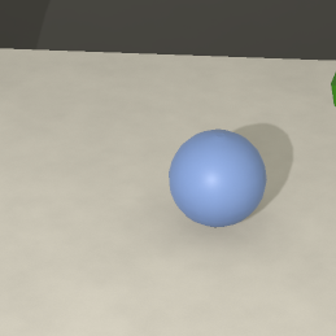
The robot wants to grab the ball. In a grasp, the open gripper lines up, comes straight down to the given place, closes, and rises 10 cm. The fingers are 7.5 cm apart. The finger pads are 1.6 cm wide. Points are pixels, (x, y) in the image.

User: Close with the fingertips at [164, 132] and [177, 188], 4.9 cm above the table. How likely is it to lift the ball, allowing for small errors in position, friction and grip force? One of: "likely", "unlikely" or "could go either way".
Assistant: unlikely
